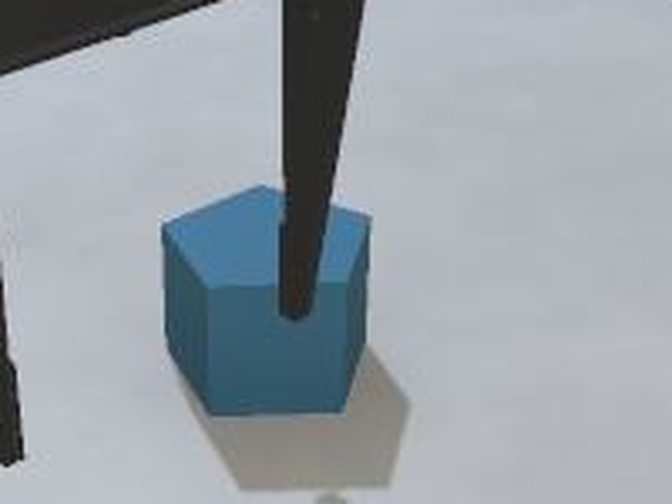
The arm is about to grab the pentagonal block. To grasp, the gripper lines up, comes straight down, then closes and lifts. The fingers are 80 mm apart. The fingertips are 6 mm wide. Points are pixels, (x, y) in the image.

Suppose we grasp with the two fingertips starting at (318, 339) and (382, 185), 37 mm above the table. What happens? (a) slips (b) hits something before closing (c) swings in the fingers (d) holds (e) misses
d
